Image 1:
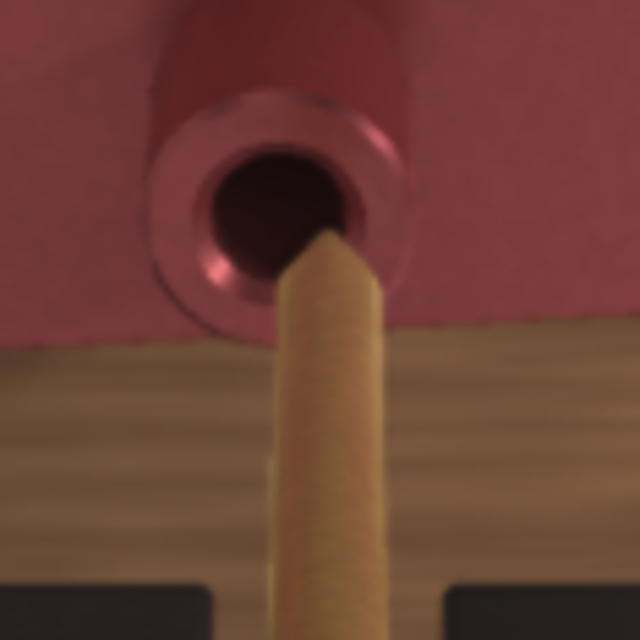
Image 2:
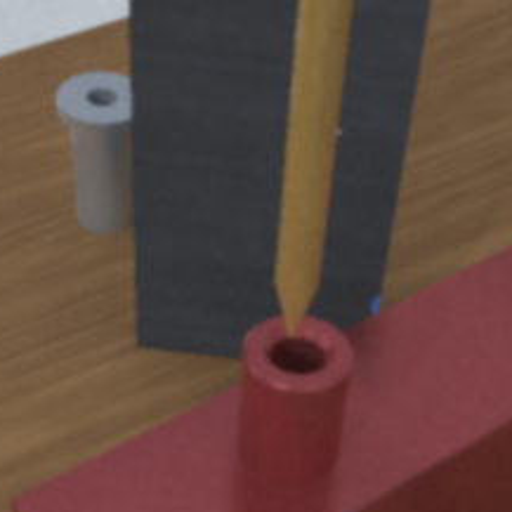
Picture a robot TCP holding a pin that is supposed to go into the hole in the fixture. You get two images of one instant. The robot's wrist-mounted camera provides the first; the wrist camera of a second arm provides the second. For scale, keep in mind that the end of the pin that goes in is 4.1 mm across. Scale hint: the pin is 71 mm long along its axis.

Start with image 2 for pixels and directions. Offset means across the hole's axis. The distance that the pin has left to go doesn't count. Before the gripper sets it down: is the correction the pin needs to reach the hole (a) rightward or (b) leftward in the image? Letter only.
a
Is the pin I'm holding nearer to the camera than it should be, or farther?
It's nearer than it should be.
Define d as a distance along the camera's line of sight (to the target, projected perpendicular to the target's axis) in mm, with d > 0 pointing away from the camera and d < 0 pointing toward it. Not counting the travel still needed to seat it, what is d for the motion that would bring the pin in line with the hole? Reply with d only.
2.2
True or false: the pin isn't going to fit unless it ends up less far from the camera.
False
